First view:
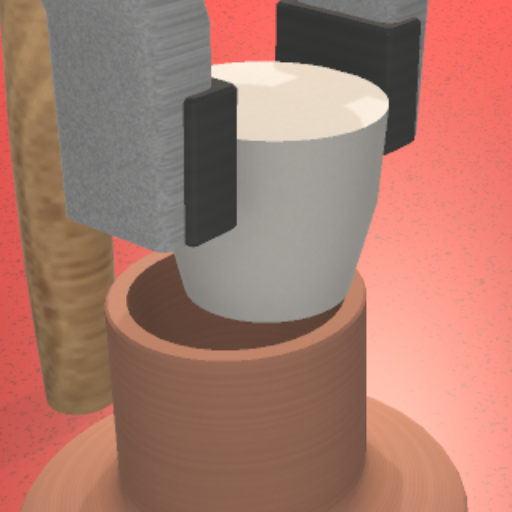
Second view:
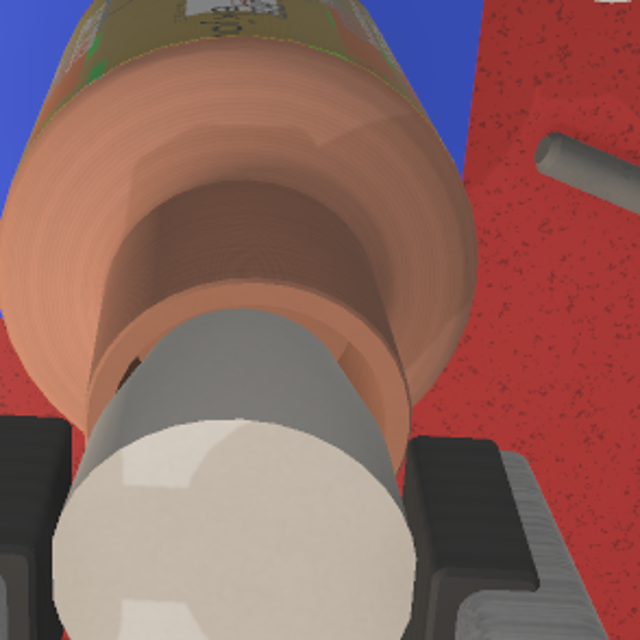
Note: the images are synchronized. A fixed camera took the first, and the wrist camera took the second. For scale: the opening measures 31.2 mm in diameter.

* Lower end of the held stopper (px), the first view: (267, 282)
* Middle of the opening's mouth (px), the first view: (237, 291)
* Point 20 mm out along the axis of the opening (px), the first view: (232, 166)
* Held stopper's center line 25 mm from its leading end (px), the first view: (270, 118)
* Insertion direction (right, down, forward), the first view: [-0.03, 0.91, 0.41]
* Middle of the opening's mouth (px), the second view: (248, 428)
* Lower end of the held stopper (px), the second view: (241, 403)
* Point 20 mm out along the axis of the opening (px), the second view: (256, 546)
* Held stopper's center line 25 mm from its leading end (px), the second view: (233, 556)
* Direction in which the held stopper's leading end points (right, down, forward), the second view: [0.03, -0.31, 0.95]
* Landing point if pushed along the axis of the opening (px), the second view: (240, 391)
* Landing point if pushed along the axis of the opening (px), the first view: (268, 298)
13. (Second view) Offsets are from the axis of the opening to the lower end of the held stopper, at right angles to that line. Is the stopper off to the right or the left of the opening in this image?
The left
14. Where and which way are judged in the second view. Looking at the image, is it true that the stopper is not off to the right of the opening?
Yes
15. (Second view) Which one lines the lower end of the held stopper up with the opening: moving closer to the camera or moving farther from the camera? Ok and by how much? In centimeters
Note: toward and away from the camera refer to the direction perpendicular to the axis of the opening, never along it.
Farther, 0.49 cm
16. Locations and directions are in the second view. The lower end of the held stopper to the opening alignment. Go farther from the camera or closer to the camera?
Farther
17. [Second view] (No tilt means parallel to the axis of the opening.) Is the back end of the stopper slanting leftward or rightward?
It slants leftward.
